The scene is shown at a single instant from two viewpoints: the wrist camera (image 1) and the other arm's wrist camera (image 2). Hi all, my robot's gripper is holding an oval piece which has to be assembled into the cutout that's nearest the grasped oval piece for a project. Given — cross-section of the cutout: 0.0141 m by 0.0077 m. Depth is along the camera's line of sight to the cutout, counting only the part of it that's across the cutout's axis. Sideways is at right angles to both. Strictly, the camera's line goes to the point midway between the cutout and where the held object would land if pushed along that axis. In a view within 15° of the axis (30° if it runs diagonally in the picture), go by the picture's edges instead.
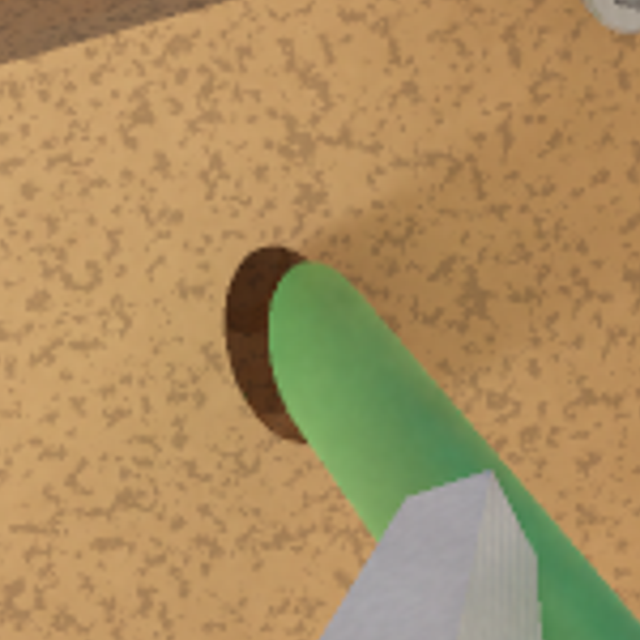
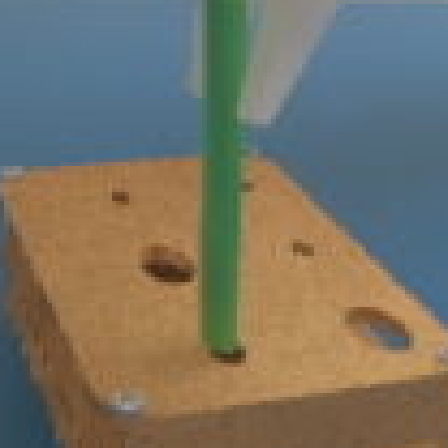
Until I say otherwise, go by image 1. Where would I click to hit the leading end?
x=329, y=361
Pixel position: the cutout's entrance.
x=288, y=345
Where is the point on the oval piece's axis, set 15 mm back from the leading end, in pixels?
x=383, y=432
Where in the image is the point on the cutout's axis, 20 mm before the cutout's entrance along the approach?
x=356, y=472
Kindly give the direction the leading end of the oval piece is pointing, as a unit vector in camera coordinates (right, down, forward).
[-0.32, -0.22, 0.92]
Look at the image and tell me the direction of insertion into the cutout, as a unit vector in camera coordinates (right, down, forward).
[-0.32, -0.32, 0.89]
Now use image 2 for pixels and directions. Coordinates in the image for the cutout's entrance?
x=226, y=350
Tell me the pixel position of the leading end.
x=218, y=336
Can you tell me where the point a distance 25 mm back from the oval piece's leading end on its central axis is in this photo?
x=220, y=236
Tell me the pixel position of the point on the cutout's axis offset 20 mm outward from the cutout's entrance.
x=228, y=267
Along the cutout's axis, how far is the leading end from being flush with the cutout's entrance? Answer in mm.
4 mm
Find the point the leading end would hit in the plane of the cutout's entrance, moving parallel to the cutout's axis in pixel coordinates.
x=217, y=350
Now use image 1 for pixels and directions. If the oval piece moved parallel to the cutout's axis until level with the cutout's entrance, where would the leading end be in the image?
x=317, y=340
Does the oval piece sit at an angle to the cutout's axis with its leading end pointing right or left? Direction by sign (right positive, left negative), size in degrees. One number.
-3
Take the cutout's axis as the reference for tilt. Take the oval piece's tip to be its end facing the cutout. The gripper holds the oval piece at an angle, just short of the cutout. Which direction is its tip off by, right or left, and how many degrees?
Left, 3 degrees
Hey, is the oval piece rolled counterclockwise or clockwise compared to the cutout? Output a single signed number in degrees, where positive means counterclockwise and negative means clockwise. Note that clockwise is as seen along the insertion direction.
+1
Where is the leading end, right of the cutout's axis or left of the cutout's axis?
right
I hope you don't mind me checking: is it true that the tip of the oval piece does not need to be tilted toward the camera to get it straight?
No
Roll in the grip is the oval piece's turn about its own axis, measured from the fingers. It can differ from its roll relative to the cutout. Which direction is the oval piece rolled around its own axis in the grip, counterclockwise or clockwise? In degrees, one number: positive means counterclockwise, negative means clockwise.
-11
